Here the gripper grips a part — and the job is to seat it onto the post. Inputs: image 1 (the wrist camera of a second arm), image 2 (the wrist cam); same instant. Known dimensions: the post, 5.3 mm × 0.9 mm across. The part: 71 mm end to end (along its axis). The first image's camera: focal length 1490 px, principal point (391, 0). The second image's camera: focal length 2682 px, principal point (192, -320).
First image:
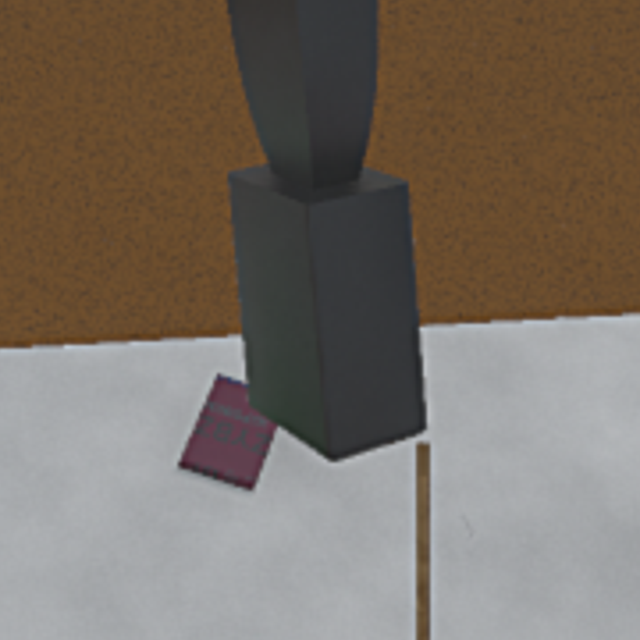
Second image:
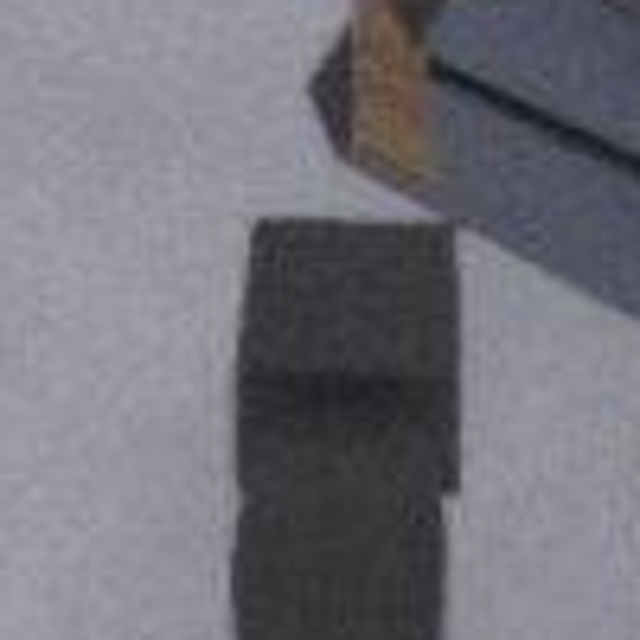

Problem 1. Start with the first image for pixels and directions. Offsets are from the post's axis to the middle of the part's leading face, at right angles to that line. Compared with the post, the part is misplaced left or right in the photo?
Left
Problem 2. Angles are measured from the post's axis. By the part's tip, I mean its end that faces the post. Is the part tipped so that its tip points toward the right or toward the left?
Its tip points toward the right.
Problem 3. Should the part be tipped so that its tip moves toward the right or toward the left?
Its tip should move toward the left.
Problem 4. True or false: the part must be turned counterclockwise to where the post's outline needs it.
False
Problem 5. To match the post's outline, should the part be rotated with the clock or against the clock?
with
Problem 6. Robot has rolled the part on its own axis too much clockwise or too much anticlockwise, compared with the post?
anticlockwise
